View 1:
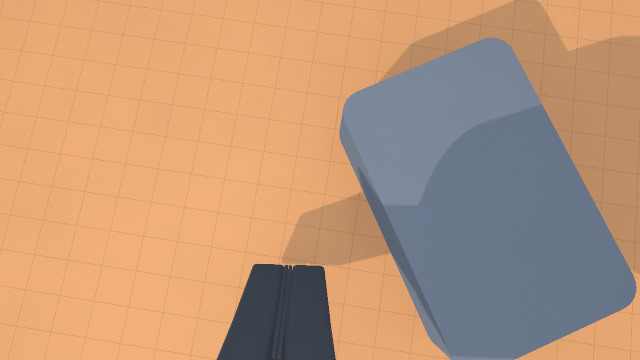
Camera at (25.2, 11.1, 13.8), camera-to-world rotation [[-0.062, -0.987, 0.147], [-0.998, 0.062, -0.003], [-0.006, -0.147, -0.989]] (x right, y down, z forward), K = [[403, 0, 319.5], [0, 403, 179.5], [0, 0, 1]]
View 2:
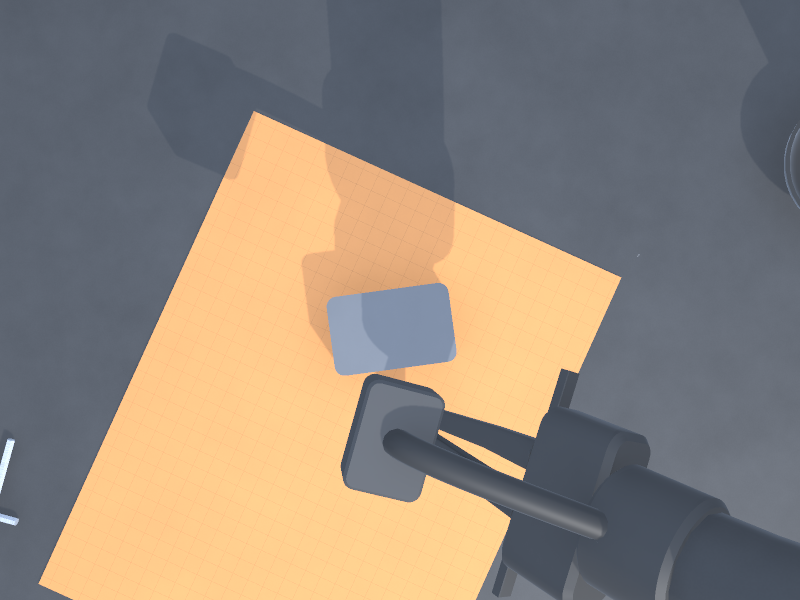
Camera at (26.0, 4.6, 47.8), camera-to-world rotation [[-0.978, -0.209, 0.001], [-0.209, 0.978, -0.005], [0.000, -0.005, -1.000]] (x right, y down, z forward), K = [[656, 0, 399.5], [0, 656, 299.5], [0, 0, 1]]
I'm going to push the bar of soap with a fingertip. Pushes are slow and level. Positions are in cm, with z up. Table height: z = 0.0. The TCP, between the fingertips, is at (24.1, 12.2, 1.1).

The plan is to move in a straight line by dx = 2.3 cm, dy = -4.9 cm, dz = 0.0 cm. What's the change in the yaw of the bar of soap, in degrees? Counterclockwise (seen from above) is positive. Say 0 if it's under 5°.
-10

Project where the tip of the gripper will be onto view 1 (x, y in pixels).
(439, 194)

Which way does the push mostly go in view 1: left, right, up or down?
right
